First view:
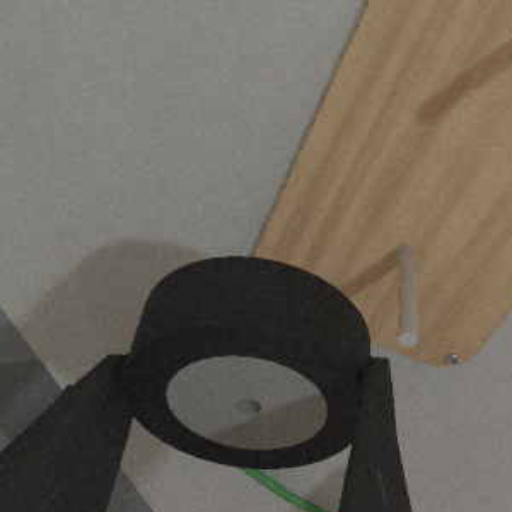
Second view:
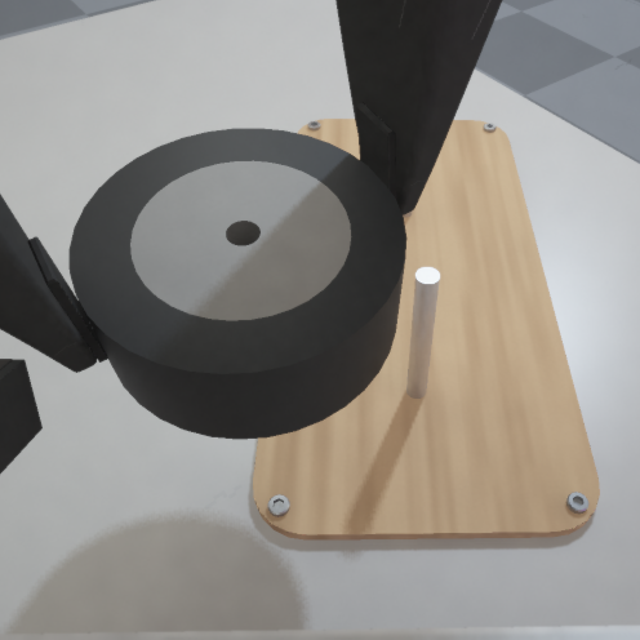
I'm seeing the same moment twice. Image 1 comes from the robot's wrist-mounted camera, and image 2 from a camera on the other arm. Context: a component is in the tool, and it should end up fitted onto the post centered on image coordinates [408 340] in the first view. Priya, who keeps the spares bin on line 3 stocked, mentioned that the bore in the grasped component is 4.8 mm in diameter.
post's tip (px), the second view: [427, 275]
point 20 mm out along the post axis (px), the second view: [437, 182]
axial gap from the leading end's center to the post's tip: 2.8 mm
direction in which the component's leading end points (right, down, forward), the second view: [-0.06, 0.59, 0.80]
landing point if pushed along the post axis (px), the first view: [262, 328]
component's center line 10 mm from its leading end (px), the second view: [249, 271]
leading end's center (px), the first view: [261, 337]
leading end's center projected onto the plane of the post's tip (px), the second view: [257, 323]
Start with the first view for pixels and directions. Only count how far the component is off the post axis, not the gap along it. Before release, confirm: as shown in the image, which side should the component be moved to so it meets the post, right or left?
Right
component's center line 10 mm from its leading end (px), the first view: [254, 374]
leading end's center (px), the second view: [255, 311]
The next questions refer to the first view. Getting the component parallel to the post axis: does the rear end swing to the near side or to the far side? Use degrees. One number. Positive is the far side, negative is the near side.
-6
